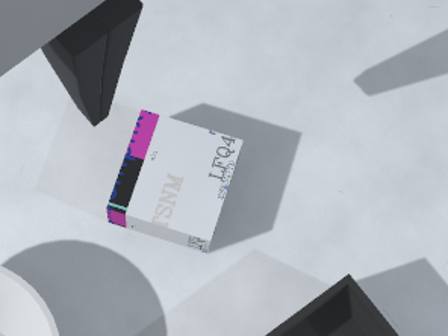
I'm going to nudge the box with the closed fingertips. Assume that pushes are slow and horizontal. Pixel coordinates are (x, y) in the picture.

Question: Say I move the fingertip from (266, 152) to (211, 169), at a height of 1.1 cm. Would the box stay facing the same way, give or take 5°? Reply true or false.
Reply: false
